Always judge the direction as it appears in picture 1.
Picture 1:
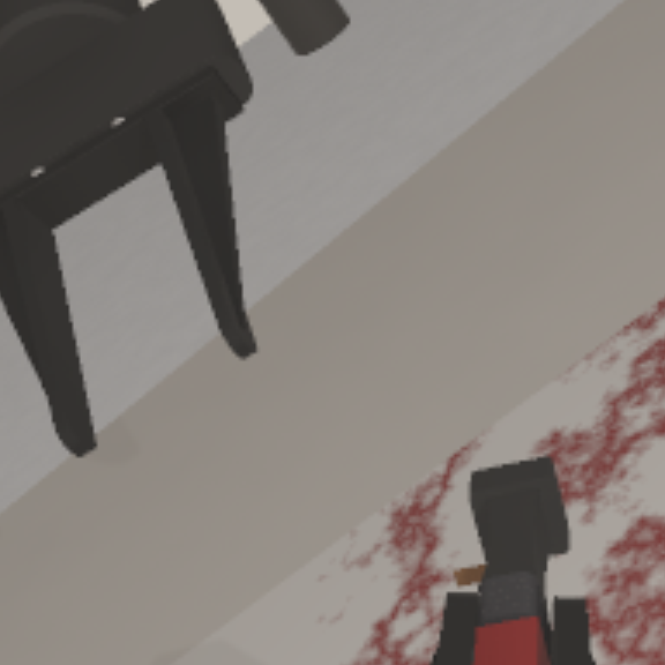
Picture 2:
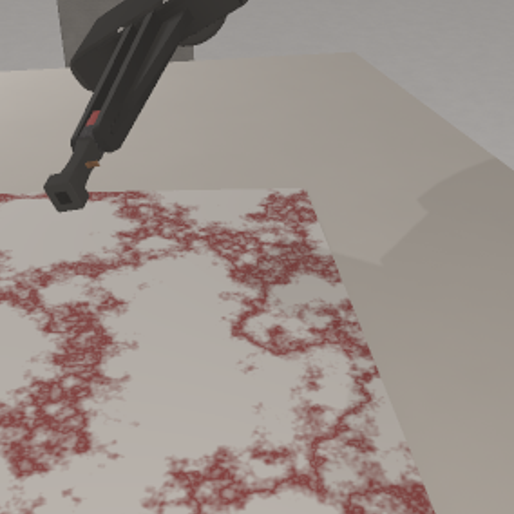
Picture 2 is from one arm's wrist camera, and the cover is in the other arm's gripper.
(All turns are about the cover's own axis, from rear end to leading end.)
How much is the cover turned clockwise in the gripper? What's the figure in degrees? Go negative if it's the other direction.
-15.1

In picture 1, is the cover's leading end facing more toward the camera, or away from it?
Away
